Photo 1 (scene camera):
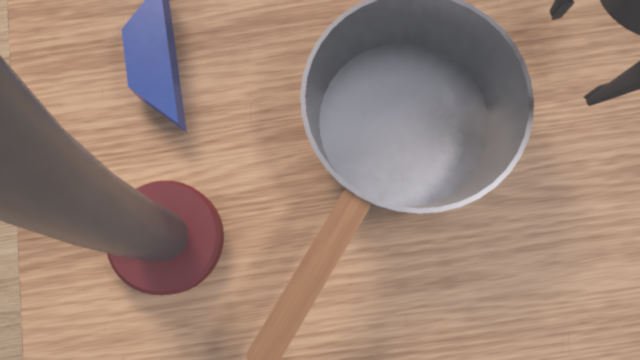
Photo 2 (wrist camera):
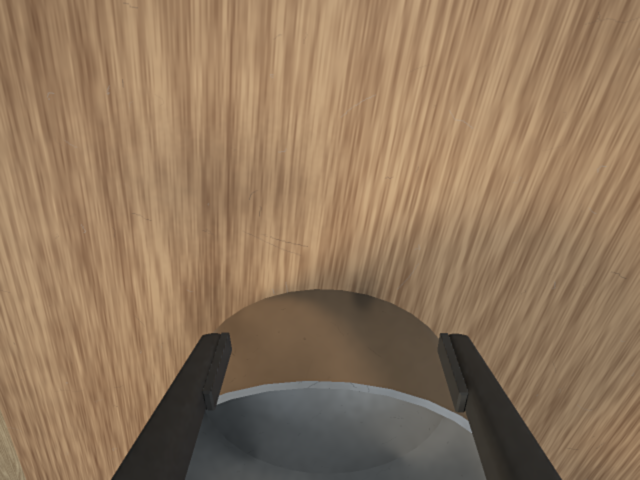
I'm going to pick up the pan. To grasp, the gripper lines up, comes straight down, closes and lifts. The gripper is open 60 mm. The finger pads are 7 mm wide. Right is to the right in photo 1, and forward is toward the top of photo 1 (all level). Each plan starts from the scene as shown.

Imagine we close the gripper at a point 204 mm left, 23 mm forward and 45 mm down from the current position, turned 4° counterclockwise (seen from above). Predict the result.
A finger hits the pan on the way in.

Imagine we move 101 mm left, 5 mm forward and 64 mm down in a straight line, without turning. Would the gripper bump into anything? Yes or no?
Yes
